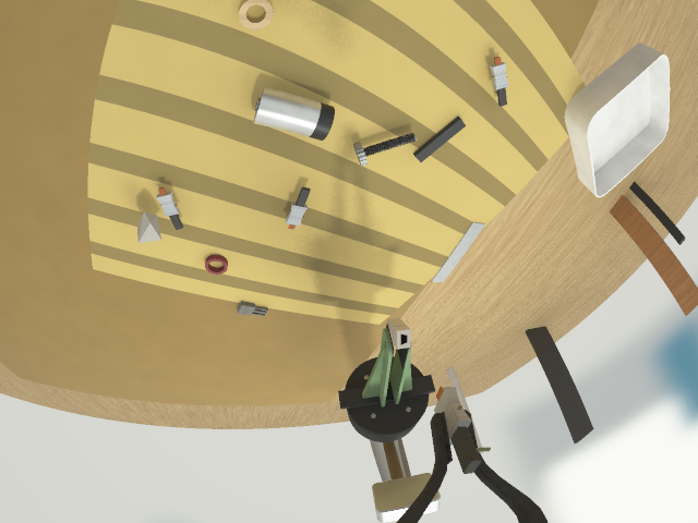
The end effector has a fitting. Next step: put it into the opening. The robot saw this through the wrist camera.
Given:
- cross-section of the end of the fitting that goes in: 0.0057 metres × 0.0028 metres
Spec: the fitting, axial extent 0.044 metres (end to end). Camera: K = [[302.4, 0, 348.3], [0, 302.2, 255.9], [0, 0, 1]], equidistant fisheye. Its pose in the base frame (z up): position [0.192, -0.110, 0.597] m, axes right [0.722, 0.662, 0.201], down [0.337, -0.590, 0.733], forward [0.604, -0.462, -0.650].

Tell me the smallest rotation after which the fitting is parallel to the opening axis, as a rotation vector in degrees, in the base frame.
[-9, 0, -6]

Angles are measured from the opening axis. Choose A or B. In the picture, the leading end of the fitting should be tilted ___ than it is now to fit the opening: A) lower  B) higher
A

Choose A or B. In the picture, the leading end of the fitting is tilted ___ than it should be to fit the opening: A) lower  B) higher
B

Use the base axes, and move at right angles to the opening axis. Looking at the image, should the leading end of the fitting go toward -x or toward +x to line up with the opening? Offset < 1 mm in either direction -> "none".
-x

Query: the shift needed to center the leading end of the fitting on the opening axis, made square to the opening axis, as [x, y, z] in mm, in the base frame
[-1.7, 2.6, -2.8]
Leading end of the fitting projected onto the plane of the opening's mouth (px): x=403, y=345

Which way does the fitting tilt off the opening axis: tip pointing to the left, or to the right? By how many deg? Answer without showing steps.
Right, 7.6 deg

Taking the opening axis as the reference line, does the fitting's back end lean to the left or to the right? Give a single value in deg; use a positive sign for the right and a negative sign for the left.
-7.6
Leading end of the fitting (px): x=440, y=390
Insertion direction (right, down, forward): [-0.13, -0.10, 0.99]
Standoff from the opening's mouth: 54.6 mm
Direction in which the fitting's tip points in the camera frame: [0.00, -0.23, 0.97]
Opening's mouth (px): x=404, y=339

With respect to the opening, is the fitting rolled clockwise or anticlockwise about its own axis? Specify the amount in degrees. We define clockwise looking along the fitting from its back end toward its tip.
Can't tell exactly from this view: somewhere between 25.0 deg clockwise and 4.0 deg anticlockwise. A closer look or another angle would help.

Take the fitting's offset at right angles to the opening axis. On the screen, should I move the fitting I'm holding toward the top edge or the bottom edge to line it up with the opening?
top

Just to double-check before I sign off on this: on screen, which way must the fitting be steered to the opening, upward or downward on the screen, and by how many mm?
Upward, 4.1 mm

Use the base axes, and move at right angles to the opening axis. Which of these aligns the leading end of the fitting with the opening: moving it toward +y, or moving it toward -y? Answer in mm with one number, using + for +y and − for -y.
+2.6
